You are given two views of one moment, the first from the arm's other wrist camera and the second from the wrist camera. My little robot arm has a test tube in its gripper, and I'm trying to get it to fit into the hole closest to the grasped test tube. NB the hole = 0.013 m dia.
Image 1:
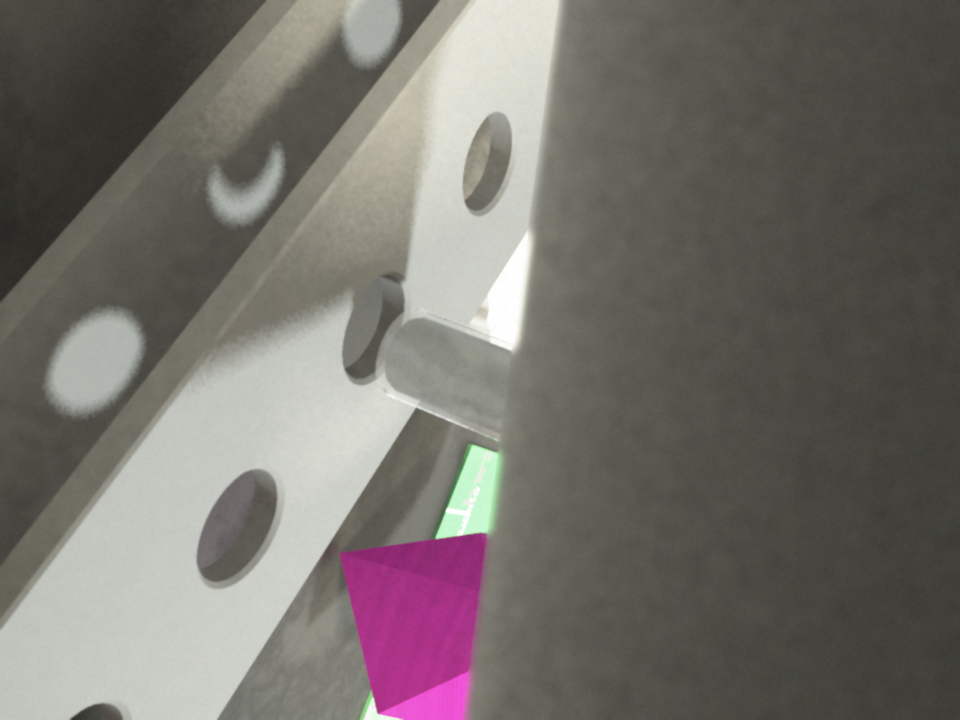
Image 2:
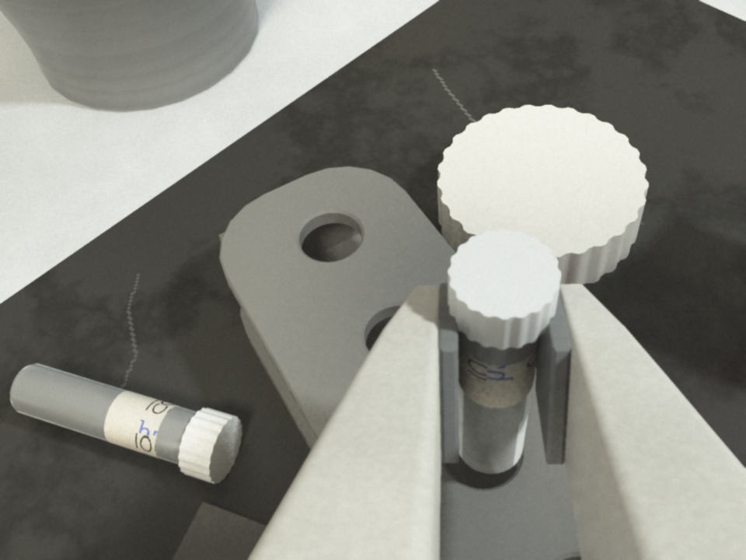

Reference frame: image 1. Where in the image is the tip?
[399, 349]
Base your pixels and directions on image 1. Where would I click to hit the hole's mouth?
[378, 328]
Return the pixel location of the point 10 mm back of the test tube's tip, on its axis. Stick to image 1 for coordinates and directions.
[472, 378]
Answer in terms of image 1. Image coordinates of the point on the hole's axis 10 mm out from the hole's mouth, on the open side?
[449, 355]
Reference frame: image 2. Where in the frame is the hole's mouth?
[481, 451]
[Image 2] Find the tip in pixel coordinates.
[489, 445]
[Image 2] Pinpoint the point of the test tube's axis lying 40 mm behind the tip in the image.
[501, 308]
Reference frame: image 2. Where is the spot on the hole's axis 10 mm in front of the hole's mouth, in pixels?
[482, 424]
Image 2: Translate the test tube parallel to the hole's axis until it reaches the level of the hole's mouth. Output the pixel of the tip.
[489, 454]
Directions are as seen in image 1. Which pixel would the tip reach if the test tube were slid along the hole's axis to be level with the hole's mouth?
[374, 340]
